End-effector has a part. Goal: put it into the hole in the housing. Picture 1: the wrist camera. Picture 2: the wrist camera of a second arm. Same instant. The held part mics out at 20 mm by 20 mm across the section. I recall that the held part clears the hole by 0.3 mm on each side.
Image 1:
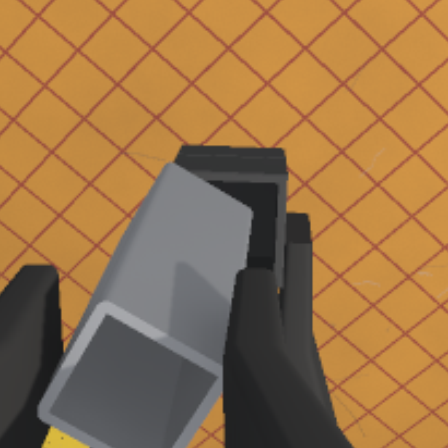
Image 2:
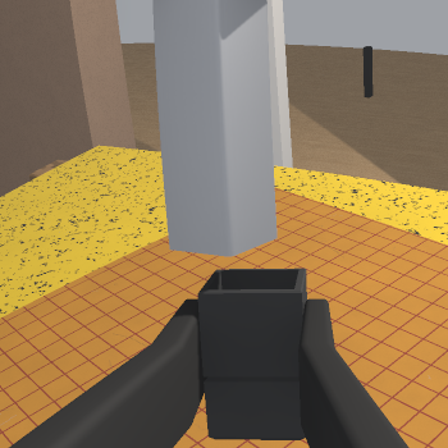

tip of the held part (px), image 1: (186, 226)
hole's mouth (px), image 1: (226, 230)
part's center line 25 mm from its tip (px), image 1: (173, 265)
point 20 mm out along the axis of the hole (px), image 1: (223, 252)
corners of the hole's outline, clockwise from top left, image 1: (178, 179), (278, 183), (274, 280), (175, 276)
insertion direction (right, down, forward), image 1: [-0.06, -0.27, 0.96]
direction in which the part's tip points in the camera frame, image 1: [-0.03, -0.33, 0.94]
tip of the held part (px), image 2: (223, 243)
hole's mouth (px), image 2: (255, 279)
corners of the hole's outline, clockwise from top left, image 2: (221, 270), (299, 269), (294, 289), (206, 289)
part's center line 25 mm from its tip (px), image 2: (216, 142)
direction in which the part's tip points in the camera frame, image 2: [0.03, 0.94, 0.34]
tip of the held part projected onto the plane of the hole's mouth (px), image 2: (225, 277)
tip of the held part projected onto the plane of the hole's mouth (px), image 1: (188, 218)

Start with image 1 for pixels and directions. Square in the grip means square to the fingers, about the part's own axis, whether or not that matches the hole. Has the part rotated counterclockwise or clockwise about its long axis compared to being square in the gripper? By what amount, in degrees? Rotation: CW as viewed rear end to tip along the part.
clockwise, 31 deg

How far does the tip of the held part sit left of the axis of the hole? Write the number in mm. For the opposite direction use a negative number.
+8

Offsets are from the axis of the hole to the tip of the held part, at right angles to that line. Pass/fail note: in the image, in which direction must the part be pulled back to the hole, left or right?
Right

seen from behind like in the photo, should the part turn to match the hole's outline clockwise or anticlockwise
anticlockwise

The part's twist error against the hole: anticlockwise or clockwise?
The twist error is clockwise.

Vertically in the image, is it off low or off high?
High

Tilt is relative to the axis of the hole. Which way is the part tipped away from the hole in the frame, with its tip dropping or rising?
rising

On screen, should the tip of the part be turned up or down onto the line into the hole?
down

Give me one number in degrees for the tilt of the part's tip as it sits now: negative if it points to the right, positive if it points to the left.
-2°

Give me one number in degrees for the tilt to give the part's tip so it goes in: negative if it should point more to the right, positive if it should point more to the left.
+2°

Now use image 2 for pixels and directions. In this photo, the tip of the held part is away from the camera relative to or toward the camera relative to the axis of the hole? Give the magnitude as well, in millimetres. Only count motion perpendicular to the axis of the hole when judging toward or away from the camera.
away, 3 mm

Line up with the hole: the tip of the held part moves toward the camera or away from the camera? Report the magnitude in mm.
toward, 3 mm

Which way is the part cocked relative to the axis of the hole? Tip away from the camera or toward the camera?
away

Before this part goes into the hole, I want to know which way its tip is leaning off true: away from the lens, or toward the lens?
Away from the lens
